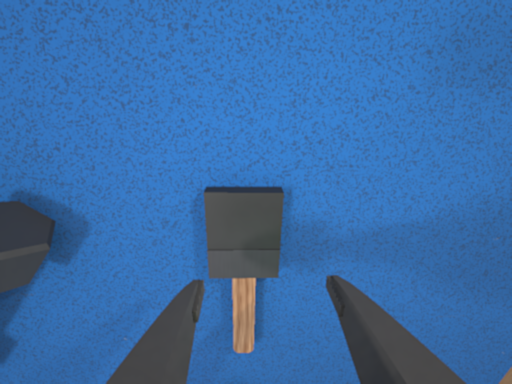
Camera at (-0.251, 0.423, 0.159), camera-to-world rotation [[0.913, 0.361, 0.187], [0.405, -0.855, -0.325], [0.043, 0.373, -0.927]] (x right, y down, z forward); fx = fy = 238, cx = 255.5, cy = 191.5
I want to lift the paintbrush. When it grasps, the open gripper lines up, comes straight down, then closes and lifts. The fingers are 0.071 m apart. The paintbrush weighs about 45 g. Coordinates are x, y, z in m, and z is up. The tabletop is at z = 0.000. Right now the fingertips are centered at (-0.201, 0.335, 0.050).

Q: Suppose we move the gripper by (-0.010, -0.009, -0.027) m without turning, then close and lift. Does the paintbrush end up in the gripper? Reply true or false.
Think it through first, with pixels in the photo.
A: Open fingertips: (192, 261) and (294, 258)
Their height above the table: 0.023 m
Way in: clear.
Between the pads: nothing. They close 0.010 m short of it.
Answer: false

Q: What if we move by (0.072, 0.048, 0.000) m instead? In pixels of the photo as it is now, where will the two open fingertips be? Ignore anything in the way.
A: (354, 259) and (474, 255)
